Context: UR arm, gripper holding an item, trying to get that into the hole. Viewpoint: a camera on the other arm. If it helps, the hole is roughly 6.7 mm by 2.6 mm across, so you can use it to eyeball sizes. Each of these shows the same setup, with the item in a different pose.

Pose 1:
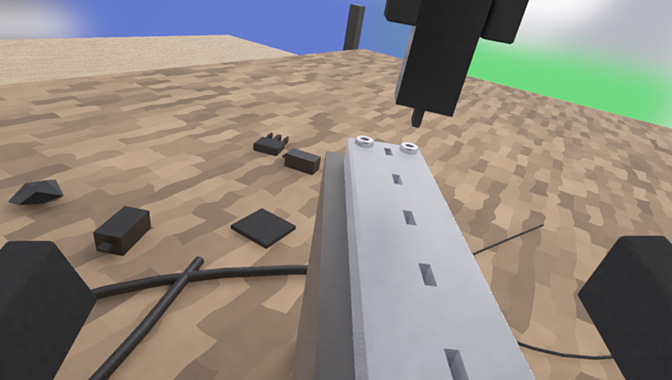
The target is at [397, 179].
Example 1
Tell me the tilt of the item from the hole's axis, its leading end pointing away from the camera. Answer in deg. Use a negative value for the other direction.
-2.9
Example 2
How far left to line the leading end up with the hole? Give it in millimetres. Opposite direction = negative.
1
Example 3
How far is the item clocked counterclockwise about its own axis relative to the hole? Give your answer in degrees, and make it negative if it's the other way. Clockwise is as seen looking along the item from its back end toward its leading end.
-8.3
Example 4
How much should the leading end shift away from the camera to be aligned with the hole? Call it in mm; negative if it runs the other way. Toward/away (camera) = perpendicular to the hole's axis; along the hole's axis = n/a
-1
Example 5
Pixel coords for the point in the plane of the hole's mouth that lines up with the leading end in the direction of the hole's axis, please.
[400, 177]
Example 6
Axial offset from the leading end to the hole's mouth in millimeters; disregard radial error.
17 mm

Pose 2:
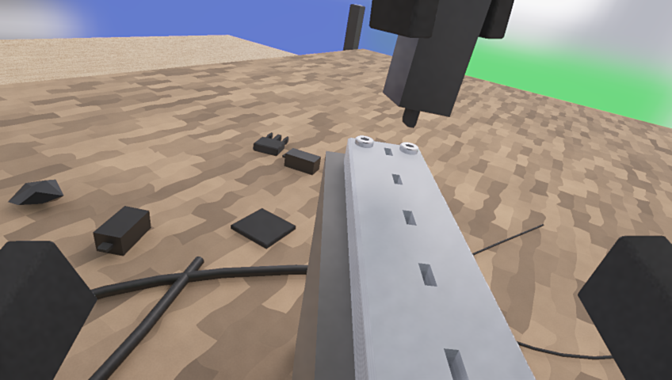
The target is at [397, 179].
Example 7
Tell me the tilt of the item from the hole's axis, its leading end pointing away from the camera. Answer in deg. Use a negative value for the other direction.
-4.7
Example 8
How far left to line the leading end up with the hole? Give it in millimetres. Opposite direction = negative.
-1
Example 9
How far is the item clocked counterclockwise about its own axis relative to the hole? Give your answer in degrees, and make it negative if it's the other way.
6.7
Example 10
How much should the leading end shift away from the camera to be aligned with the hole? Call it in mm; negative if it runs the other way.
-5
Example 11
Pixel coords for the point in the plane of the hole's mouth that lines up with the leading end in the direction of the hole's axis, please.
[395, 172]
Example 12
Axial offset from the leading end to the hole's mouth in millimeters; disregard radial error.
16 mm

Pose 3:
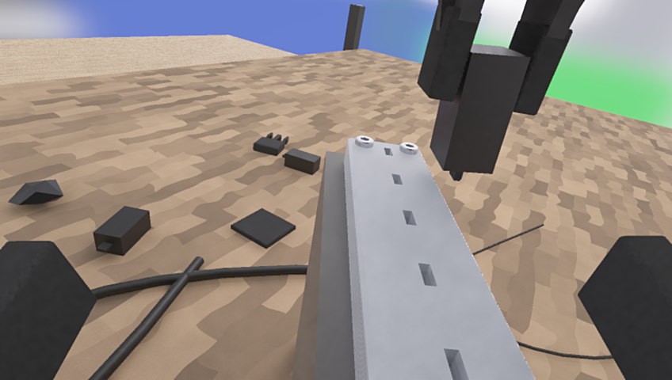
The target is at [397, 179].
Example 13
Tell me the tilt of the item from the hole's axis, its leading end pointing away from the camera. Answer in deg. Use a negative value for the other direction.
2.1
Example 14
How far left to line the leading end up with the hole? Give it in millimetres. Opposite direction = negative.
17
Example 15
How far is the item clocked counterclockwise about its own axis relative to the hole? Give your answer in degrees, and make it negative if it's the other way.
0.0
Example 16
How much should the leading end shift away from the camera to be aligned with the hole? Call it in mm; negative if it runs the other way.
-13
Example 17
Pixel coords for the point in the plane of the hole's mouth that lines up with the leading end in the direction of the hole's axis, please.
[453, 178]
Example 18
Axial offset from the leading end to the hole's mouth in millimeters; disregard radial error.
1 mm

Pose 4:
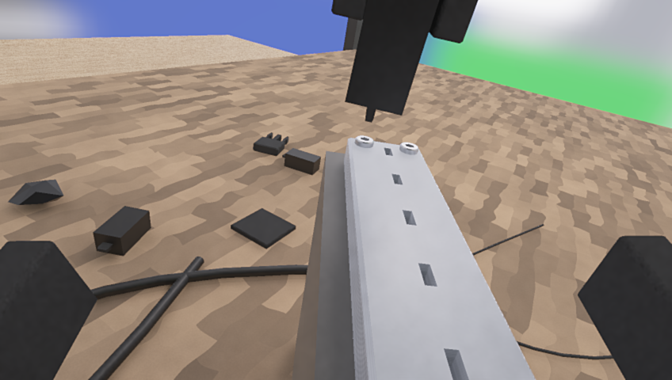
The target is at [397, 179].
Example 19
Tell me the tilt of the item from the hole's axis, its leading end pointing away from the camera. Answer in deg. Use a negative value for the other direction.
4.4
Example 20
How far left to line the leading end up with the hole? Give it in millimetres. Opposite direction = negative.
-12
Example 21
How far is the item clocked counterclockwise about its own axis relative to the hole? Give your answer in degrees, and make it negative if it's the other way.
-5.9
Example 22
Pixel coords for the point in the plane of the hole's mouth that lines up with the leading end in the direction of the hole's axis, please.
[357, 171]
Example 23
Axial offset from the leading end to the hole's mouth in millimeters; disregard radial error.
17 mm

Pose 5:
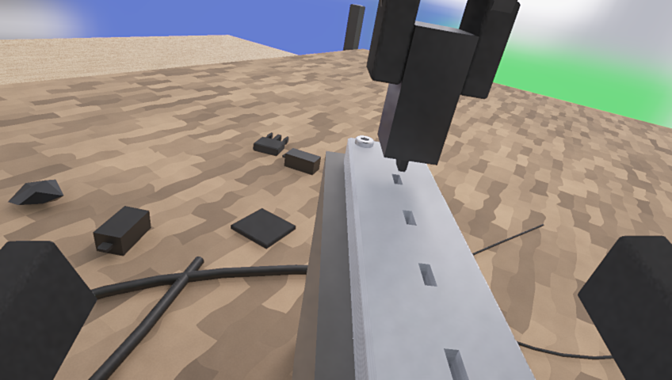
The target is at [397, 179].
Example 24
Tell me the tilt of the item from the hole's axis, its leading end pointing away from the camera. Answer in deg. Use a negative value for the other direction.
0.0
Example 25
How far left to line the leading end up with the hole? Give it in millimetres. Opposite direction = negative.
0
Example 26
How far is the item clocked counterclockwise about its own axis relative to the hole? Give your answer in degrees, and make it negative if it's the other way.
0.0
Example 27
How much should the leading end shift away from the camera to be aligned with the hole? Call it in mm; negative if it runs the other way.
0
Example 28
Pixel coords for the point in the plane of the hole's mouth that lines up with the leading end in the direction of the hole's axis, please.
[397, 179]
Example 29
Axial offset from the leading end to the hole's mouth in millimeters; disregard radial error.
4 mm

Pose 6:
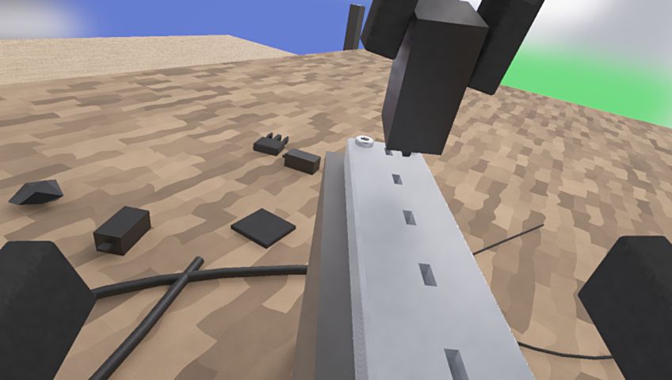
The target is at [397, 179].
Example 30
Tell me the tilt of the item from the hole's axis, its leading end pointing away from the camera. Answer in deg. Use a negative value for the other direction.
13.8
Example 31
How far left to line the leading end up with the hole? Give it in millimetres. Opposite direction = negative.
0
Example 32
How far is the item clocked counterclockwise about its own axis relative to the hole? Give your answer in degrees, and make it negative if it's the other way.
0.4
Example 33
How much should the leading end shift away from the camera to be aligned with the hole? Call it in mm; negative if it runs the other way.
0
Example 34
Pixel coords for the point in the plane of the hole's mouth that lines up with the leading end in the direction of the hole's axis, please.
[397, 179]
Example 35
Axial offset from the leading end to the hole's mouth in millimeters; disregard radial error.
9 mm

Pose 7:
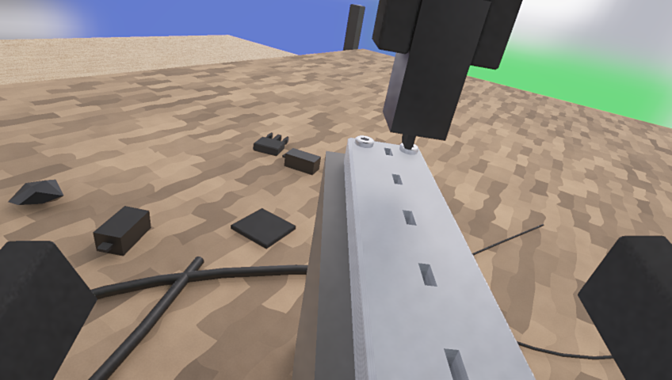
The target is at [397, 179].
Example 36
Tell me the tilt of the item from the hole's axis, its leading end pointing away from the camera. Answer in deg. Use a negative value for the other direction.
0.0
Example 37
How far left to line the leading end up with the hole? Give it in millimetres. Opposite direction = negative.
0
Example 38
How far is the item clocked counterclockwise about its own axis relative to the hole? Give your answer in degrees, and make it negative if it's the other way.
0.0
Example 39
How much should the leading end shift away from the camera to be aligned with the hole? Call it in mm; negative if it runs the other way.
0
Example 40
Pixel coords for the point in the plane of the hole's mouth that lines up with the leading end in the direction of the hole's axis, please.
[397, 179]
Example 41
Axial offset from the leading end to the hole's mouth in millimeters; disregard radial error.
11 mm
